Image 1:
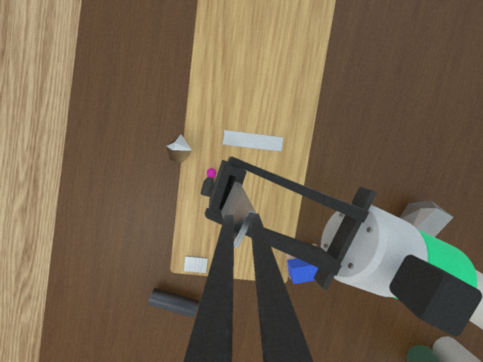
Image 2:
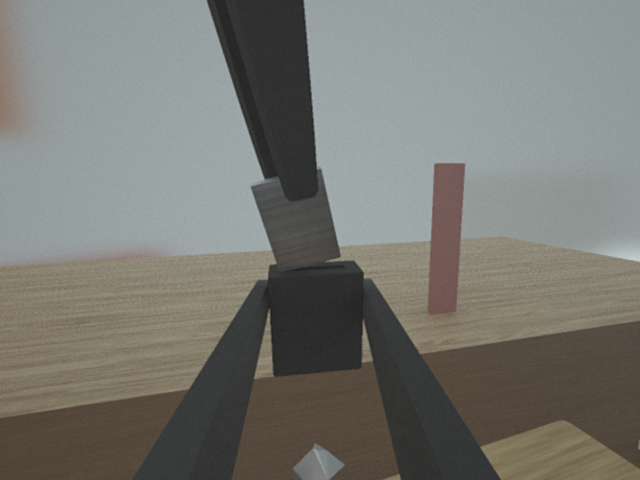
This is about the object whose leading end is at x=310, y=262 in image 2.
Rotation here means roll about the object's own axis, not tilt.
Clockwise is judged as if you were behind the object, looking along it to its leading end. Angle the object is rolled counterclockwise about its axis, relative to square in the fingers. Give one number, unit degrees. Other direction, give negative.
-26

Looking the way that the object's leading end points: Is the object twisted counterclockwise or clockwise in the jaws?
clockwise

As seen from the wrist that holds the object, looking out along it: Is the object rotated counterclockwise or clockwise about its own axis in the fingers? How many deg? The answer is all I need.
clockwise, 26 degrees

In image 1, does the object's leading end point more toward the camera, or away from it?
away

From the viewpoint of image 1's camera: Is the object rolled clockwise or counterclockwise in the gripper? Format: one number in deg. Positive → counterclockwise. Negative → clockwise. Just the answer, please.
-26
